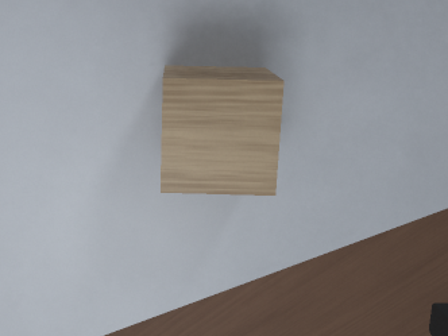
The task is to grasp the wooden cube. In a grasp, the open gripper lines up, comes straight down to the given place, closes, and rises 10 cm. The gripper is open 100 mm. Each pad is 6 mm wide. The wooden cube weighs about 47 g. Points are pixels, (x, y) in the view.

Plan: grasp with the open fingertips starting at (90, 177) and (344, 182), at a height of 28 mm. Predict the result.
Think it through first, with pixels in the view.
Way in: clear.
The fingers overlap it by 15 mm from their tips.
Width at the pads: 42 mm
Once gripped, the pads press on it head-on.
Weight: about 47 g
Center of mass: (216, 126), 21 mm horizontally from the middle of where it's gripped
The pads can hold that.
Answer: It's held firmly, and lifts cleanly.
